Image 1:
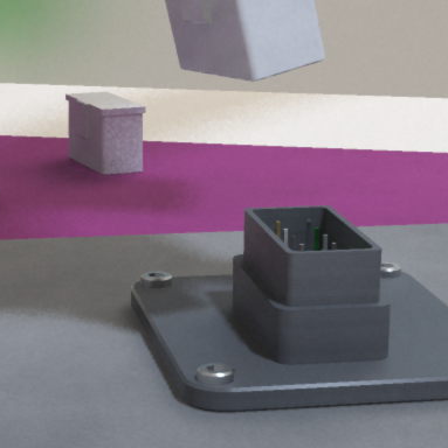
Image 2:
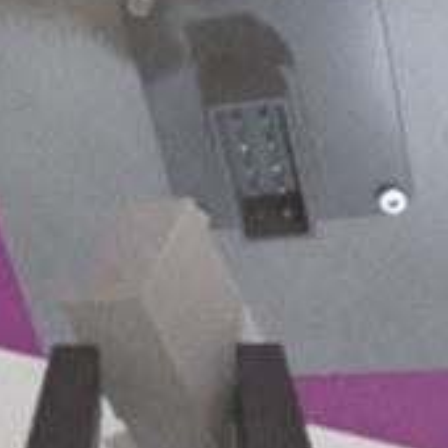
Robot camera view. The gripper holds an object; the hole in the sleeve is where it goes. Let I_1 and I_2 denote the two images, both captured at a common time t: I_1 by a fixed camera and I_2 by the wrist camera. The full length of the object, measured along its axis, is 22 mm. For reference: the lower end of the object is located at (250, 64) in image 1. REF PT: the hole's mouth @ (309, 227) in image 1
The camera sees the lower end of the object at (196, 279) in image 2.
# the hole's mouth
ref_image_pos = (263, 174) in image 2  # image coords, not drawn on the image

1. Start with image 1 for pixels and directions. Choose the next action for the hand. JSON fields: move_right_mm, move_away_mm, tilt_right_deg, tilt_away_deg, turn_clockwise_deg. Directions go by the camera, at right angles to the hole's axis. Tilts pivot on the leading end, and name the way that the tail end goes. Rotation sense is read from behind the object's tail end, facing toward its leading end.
{"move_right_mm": 11.5, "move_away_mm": 0.2, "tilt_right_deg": 13, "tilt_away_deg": 3, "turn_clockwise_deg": 13}
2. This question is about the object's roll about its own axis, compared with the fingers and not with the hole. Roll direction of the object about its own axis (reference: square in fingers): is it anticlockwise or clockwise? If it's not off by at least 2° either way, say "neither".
anticlockwise
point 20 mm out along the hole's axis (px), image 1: (313, 119)
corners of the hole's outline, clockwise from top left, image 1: (250, 209), (324, 206), (375, 248), (292, 251)
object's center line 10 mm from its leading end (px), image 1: (238, 9)
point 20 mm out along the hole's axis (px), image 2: (263, 244)
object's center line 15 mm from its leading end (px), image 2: (165, 356)
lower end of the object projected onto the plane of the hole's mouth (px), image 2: (210, 169)
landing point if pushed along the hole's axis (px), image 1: (247, 226)
